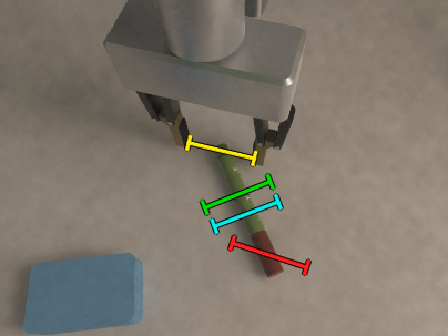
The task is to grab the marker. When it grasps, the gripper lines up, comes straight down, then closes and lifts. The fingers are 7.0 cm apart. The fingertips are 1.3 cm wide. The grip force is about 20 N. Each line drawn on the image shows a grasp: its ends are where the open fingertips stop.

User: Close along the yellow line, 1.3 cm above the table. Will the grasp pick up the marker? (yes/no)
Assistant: no
